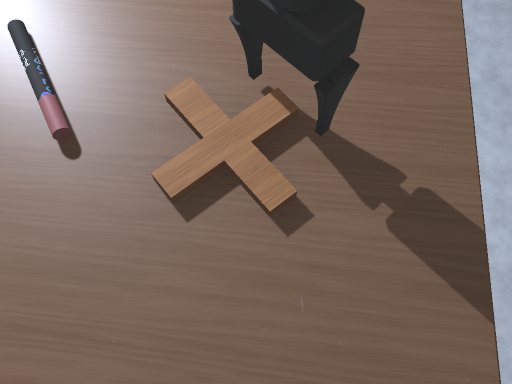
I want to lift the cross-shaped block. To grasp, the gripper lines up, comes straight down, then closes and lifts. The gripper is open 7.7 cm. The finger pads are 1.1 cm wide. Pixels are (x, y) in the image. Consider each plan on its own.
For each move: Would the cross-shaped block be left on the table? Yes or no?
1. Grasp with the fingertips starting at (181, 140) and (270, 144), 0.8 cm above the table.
No
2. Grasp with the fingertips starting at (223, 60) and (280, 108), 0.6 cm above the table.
Yes
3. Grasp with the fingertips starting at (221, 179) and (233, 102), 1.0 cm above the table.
No
